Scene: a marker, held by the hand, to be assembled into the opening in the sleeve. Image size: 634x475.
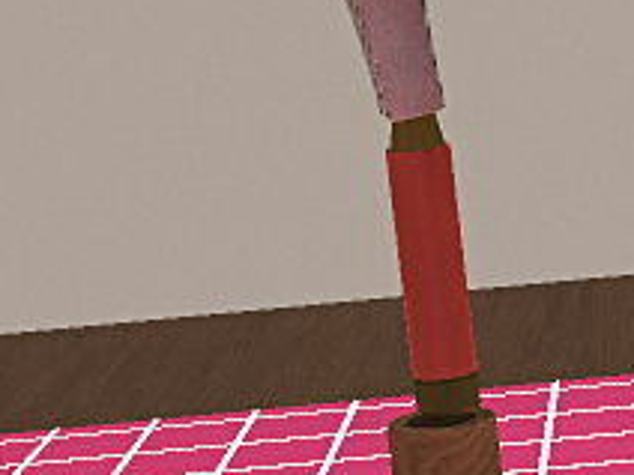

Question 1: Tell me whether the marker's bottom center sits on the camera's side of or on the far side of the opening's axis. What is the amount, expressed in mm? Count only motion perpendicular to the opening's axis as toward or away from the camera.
Unclear from this view: somewhere between 6.0 mm to the camera's side and 7.0 mm to the far side. A closer look or another angle would help.
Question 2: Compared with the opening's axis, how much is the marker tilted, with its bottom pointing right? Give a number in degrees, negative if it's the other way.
0
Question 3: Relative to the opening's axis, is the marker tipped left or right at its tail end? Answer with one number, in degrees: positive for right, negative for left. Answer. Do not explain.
0
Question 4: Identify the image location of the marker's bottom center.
(449, 409)
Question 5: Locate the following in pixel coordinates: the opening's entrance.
(441, 419)
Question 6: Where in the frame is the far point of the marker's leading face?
(448, 403)
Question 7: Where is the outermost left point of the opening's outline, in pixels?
(405, 423)
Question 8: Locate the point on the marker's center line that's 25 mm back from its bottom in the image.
(436, 302)
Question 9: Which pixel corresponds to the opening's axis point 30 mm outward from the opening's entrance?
(425, 290)
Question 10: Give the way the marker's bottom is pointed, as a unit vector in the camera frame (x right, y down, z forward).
[0.09, 0.97, 0.21]
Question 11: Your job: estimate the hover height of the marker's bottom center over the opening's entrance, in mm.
2.2
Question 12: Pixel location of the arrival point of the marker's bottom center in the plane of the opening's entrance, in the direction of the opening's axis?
(450, 418)
